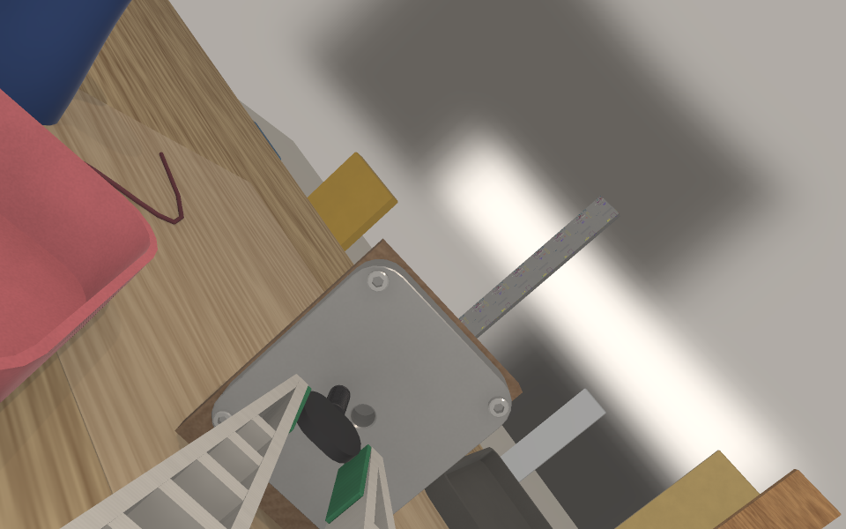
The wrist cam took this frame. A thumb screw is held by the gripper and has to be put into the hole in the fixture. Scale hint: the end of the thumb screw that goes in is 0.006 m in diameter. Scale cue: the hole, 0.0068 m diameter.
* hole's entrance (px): [362, 416]
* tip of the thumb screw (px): [340, 394]
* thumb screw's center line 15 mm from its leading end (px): [329, 422]
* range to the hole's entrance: 16.2 cm
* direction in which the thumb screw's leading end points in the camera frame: [0.03, -0.25, 0.97]
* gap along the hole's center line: 1.1 mm
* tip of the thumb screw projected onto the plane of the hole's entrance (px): [340, 392]

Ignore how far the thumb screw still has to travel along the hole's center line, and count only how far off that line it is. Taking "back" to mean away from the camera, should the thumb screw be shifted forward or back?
back

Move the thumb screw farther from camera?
Yes

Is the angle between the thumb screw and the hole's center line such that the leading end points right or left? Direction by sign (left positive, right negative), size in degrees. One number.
-2

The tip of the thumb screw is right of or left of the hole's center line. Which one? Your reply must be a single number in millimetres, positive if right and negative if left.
-7.6

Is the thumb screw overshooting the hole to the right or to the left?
left

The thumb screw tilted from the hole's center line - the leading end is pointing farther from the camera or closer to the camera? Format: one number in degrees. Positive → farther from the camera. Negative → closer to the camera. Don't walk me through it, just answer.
-3
